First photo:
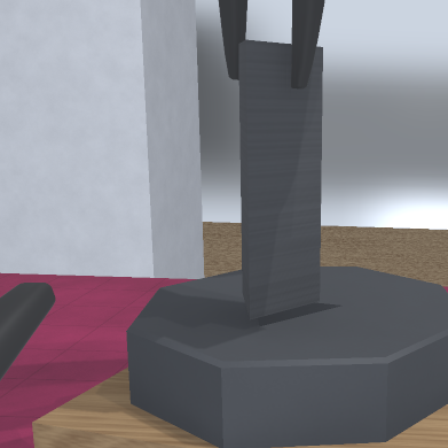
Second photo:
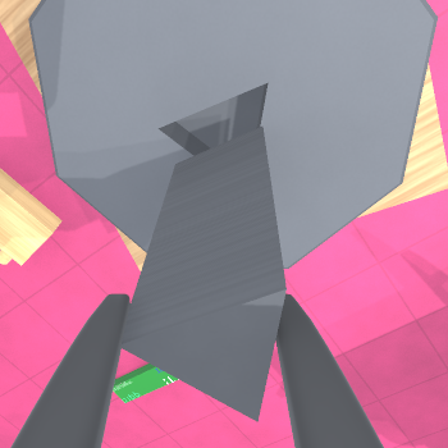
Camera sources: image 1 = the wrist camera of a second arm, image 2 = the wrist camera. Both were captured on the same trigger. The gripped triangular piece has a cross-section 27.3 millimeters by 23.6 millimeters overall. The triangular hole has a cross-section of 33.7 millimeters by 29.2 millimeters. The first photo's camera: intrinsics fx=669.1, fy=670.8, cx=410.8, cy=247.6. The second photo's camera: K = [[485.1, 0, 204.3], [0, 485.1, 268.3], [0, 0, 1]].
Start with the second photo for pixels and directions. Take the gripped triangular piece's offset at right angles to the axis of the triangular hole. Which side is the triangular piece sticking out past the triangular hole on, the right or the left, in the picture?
right
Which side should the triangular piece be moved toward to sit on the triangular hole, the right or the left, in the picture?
left
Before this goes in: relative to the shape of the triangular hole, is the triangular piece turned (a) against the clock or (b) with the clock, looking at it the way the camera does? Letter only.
a
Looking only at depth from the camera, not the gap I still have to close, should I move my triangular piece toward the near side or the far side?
Toward the near side.
